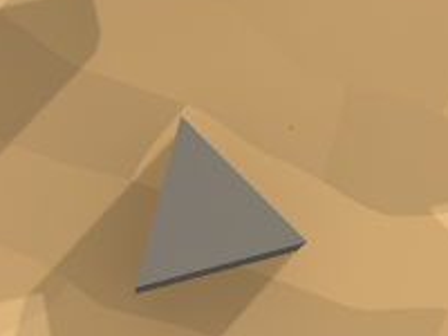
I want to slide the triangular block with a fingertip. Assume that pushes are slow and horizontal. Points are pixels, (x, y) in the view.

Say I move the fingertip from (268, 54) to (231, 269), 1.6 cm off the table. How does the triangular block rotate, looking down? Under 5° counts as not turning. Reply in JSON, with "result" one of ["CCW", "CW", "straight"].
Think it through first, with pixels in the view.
In the view, it goes mostly down.
The center of mass is at (205, 220).
The push's line passes right of the center of mass.
Pushing down, right of the center of mass, turns it clockwise.
Answer: {"result": "CW"}
